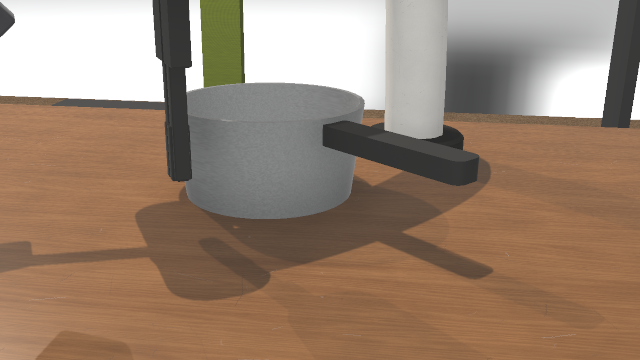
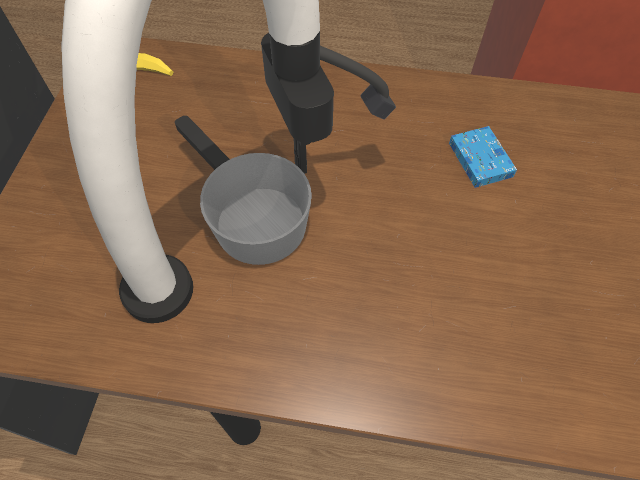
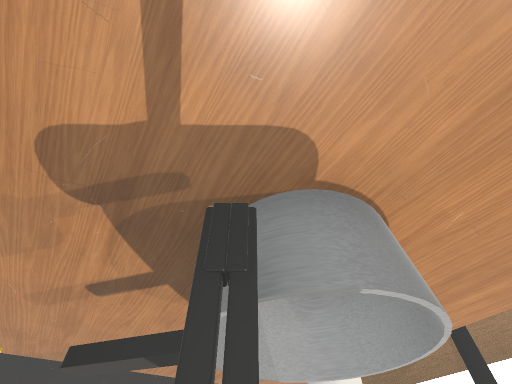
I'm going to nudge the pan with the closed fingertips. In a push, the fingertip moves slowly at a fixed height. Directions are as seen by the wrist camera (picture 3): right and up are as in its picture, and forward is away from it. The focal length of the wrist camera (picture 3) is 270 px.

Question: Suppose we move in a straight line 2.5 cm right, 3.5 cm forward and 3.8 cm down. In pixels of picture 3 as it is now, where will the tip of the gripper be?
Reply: (277, 270)

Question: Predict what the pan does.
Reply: It slides along with almost no turn.

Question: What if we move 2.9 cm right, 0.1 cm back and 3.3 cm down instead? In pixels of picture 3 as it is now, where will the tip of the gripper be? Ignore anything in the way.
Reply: (291, 281)

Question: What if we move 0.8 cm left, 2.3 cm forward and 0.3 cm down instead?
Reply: (221, 214)

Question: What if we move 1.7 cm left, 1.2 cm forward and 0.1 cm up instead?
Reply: (202, 207)

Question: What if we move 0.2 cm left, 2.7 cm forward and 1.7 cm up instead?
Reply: (231, 179)

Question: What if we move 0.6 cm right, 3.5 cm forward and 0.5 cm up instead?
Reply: (246, 198)
